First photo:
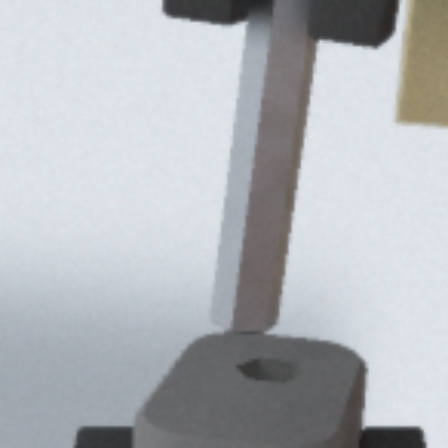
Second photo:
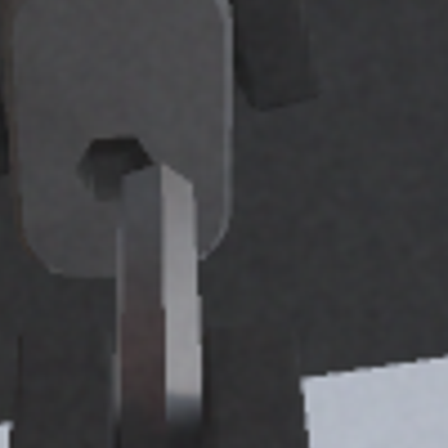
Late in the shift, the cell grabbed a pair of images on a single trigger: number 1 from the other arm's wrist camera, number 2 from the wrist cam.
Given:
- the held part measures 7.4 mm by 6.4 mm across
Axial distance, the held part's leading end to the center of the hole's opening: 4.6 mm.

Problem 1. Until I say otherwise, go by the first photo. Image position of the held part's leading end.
[243, 325]
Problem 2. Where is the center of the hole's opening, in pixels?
[271, 370]
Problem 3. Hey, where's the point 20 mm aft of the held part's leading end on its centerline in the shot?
[268, 138]
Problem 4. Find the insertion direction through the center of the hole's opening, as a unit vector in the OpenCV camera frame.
[-0.05, 0.94, 0.35]
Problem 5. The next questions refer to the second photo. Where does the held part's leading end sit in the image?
[155, 194]
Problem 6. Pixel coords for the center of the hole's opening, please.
[115, 169]
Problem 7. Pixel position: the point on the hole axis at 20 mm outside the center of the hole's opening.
[131, 286]
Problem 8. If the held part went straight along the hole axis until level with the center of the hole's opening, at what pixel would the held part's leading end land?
[151, 169]
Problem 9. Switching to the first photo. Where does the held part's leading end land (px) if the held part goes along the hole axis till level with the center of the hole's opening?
[241, 365]
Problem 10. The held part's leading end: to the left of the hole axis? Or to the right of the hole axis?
Left
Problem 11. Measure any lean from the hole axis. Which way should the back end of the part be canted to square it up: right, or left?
It should be canted left.
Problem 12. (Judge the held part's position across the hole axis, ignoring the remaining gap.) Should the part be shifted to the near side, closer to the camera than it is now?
Yes
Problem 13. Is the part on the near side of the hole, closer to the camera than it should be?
No
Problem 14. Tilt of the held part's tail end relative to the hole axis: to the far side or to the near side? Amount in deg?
0.6 degrees to the far side
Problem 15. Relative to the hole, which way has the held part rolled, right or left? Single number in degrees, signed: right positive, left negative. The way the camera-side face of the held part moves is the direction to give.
+20.3
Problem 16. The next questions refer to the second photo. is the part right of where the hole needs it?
yes
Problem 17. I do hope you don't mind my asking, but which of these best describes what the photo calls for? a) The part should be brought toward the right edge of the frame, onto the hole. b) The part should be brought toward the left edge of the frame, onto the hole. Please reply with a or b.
b
